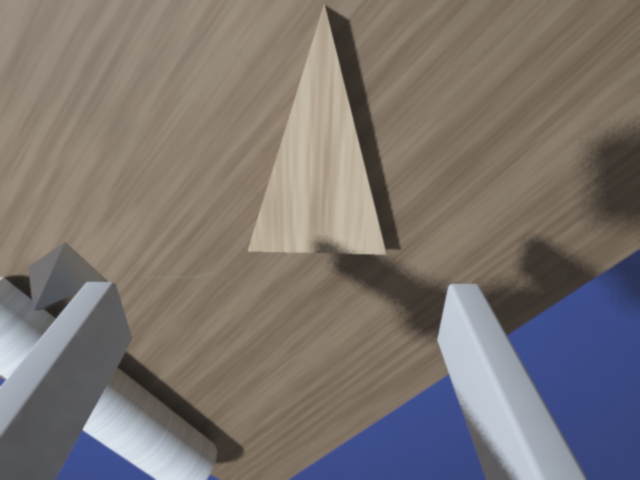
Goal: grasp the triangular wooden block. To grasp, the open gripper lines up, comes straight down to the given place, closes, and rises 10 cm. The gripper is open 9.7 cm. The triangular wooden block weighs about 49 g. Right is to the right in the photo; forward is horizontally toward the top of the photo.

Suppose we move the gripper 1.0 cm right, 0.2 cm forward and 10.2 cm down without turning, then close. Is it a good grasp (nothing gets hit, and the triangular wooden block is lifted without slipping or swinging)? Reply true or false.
true

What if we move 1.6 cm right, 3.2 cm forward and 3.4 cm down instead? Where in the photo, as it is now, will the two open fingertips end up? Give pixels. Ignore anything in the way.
(190, 173) and (476, 175)

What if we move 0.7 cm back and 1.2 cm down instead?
(144, 306) and (430, 307)

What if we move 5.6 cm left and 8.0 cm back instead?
(34, 466) and (275, 466)

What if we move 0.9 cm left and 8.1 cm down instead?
(176, 200) and (379, 201)

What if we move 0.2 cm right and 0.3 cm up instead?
(128, 320) and (453, 321)

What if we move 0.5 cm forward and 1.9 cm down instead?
(144, 264) and (430, 266)

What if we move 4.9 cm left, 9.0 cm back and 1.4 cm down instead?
(75, 448) and (293, 449)

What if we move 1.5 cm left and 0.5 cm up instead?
(67, 324) and (396, 325)
